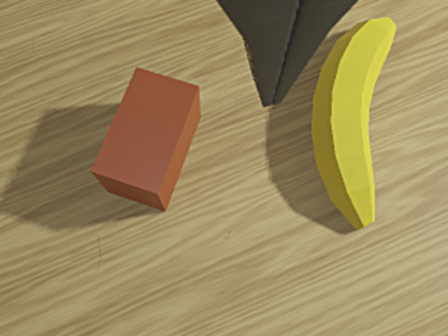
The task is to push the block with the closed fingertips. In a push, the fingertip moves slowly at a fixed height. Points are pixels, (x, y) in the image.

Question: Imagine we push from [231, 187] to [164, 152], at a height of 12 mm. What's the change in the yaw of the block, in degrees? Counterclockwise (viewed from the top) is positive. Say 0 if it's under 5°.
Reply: 0
